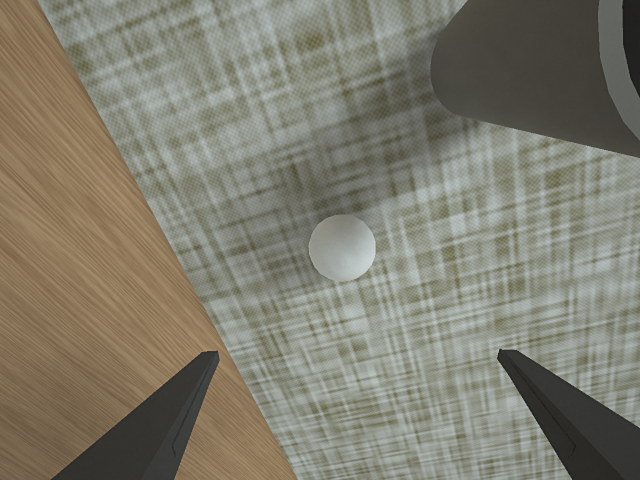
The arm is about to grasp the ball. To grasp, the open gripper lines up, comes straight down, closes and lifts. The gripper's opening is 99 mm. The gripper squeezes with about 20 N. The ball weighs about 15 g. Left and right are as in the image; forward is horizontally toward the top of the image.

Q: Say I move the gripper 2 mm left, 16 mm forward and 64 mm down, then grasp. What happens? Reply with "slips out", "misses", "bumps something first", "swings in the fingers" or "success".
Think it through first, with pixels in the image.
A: Open fingertips: (250, 244) and (435, 241)
Their height above the table: 21 mm
Way in: clear.
The fingers overlap it by 15 mm from their tips.
Width at the pads: 35 mm
Once gripped, the pads press on it about 15° from head-on.
Weight: about 15 g
Center of mass: (342, 247), 5 mm horizontally from the middle of where it's gripped
The pads can hold that.
Answer: success

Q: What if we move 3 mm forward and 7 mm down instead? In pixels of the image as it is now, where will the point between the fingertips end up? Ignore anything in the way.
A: (355, 334)

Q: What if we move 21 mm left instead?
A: (299, 353)

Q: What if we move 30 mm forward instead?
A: (361, 282)

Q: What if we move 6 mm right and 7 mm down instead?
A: (370, 341)

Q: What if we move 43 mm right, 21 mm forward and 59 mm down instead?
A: (432, 238)

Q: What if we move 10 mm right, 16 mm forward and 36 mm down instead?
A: (372, 268)

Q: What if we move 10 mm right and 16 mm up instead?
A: (395, 393)

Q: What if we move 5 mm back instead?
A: (356, 365)
